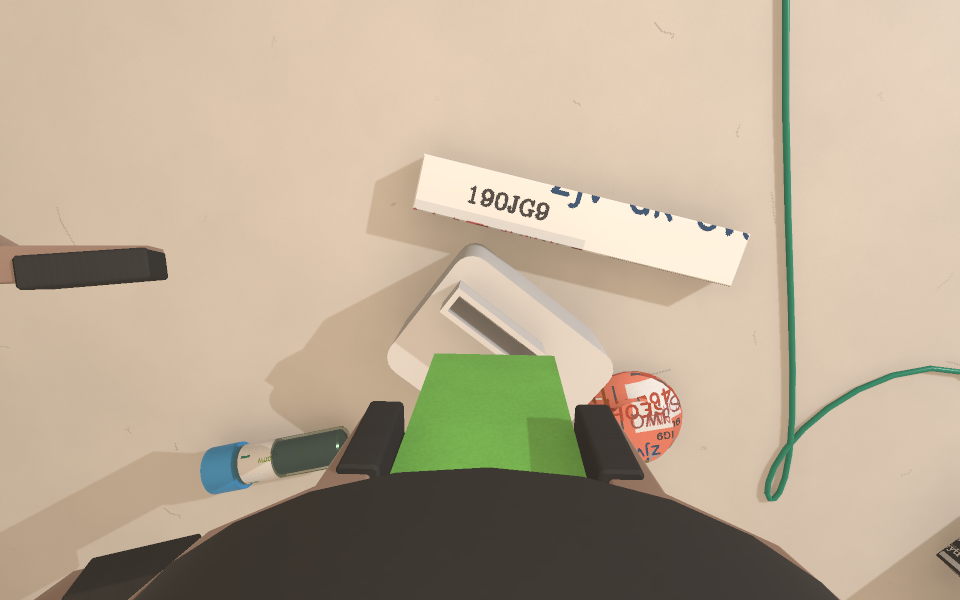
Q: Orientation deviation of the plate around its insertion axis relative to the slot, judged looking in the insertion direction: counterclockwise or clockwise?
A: counterclockwise

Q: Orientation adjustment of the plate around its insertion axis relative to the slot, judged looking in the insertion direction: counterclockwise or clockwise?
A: clockwise

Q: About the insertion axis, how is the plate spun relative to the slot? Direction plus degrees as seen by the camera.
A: CCW 38.1°
